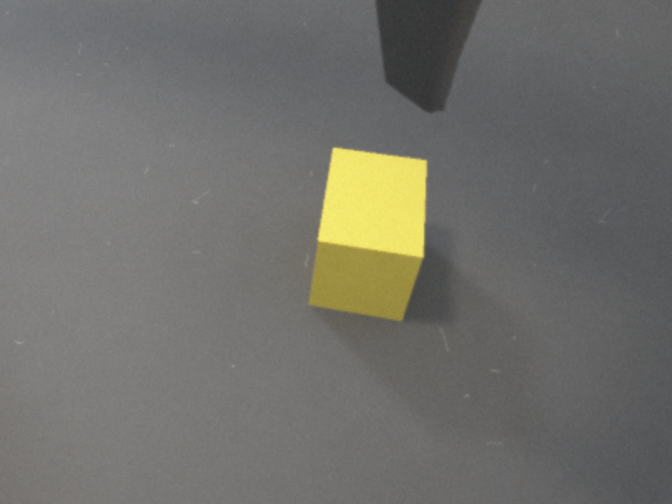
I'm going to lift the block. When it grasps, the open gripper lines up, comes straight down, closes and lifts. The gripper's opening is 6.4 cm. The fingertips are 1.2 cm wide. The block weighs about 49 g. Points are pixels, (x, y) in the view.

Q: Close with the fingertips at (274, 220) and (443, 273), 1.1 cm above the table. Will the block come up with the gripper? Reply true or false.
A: true
